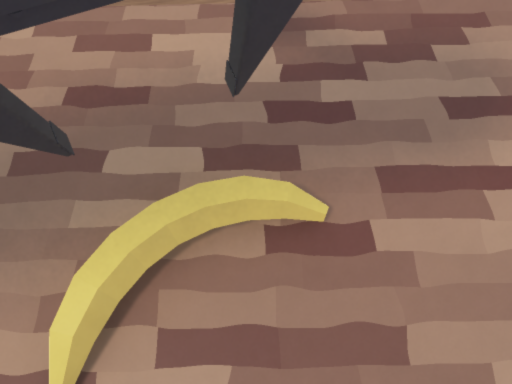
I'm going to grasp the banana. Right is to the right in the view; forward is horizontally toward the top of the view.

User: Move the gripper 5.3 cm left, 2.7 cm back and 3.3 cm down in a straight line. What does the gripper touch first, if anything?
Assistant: Nothing
